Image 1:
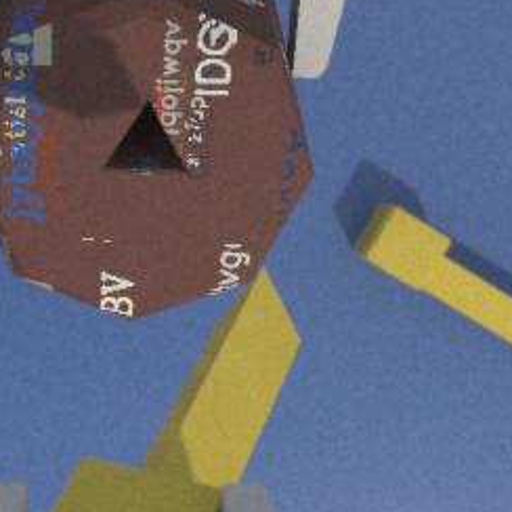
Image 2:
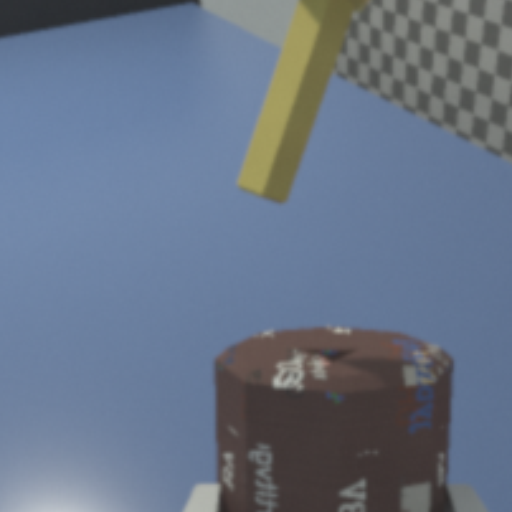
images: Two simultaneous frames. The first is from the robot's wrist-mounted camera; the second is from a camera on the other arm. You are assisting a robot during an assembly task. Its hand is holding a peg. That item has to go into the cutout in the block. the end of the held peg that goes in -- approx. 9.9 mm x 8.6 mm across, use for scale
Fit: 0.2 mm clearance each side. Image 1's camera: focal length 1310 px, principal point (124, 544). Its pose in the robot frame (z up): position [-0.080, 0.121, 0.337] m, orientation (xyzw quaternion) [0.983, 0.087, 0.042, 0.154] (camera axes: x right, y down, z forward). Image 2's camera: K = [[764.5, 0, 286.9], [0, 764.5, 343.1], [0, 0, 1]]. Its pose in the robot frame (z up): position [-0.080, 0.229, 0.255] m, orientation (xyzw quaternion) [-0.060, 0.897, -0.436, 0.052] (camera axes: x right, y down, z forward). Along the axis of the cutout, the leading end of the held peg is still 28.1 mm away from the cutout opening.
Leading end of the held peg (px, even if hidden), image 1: (261, 308)
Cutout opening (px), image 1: (145, 147)
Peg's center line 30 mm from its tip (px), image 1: (178, 474)
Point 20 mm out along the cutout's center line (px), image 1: (147, 229)
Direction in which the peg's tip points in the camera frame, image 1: [0.34, -0.65, 0.68]
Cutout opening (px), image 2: (330, 352)
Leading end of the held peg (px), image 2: (260, 197)
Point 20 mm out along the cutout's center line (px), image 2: (332, 243)
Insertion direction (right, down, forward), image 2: [0.00, 0.97, 0.22]
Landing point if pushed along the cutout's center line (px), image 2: (261, 347)
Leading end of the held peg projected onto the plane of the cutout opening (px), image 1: (244, 186)
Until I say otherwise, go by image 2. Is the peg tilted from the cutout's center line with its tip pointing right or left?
Left
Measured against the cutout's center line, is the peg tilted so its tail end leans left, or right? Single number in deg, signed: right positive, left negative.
19.6
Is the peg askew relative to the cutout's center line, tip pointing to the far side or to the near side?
Near side
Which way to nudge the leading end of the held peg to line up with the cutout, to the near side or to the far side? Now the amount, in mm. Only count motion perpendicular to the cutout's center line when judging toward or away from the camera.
Near side, 4.6 mm
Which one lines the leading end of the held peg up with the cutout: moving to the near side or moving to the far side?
Near side
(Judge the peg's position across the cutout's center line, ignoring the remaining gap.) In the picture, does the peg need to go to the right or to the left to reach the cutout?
It needs to go to the right.
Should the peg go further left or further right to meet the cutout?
right
